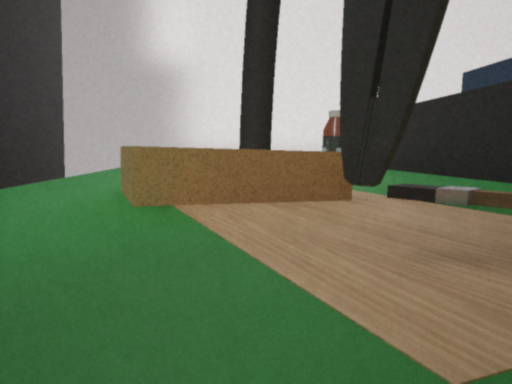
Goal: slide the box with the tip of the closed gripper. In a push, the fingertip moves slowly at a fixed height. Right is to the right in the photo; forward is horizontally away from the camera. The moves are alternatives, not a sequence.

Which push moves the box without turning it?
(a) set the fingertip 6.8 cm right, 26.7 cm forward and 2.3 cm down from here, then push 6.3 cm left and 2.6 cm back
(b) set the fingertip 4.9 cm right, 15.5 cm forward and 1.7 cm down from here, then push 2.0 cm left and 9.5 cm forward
(a)

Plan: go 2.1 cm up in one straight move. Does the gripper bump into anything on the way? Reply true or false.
false

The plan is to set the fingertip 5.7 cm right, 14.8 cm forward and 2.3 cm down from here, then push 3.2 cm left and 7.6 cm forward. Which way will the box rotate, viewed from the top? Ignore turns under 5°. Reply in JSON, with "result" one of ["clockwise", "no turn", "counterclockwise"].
{"result": "counterclockwise"}

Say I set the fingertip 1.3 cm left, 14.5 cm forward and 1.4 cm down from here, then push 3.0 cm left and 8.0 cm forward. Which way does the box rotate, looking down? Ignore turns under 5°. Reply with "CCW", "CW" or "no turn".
CCW

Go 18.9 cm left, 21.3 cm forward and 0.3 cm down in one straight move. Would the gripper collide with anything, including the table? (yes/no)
yes

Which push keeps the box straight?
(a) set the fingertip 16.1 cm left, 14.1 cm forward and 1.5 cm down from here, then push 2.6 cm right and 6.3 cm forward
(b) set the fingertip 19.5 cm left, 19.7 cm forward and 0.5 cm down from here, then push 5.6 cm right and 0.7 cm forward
(b)

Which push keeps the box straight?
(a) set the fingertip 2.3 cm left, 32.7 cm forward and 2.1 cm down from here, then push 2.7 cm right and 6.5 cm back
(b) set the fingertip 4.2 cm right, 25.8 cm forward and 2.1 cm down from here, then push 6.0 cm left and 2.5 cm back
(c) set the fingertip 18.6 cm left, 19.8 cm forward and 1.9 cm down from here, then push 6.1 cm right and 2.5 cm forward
(b)

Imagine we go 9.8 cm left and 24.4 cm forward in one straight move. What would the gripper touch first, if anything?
The box

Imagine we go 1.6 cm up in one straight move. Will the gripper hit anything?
No.
